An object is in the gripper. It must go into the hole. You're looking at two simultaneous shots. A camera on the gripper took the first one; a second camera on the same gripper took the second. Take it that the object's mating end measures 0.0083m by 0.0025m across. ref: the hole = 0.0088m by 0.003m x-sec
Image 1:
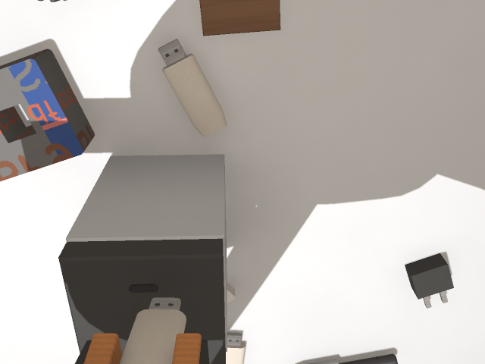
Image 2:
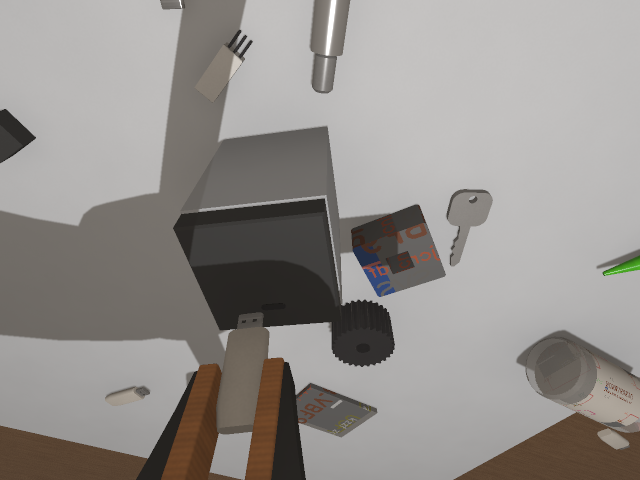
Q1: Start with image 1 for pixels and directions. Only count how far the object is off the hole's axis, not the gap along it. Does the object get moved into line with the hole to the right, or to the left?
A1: left

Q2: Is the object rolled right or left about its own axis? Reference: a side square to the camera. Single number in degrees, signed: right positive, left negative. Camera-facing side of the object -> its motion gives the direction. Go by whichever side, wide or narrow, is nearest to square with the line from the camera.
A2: -17

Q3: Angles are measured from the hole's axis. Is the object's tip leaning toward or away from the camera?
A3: It's leaning away from the camera.

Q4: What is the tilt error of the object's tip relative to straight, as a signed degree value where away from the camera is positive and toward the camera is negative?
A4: +4°

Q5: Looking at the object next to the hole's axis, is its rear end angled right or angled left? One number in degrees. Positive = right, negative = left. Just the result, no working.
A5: -4
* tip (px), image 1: (166, 300)
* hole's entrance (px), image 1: (143, 288)
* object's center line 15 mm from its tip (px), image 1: (155, 338)
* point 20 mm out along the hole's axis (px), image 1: (131, 342)
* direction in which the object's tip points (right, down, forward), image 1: [0.02, -0.38, 0.92]
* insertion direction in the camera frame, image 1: [-0.03, -0.46, 0.89]
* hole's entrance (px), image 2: (273, 306)
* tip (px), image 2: (251, 315)
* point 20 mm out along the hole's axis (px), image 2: (265, 356)
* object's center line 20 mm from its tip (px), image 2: (244, 370)
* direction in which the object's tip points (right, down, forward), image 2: [-0.05, -0.65, 0.76]
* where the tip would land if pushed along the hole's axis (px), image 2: (253, 306)
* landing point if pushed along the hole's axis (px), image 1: (168, 290)

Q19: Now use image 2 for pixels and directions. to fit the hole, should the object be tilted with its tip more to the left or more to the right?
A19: right

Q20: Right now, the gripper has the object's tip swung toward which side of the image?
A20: Left
